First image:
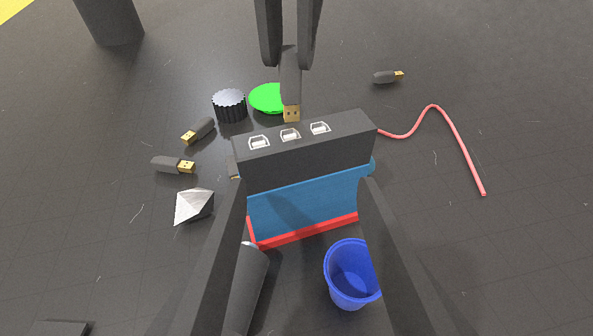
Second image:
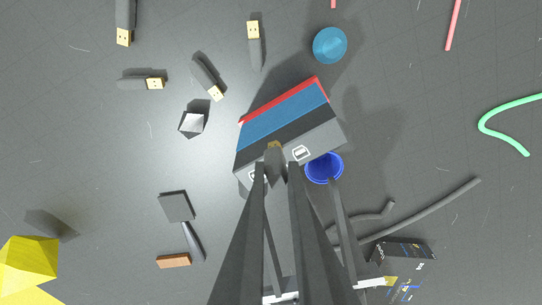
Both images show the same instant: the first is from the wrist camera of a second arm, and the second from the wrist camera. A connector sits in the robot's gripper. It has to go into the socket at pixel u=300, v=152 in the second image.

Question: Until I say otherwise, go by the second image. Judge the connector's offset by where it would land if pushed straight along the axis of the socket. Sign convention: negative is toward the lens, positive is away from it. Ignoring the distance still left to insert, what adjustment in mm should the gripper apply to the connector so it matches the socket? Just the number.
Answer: 7.0
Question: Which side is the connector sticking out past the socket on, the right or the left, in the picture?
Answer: left
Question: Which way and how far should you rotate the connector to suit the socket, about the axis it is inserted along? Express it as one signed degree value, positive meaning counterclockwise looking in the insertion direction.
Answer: +11°
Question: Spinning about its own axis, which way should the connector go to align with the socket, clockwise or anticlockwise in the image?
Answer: It should go anticlockwise.
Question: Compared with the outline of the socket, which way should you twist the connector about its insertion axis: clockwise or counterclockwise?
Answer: Twist it counterclockwise.
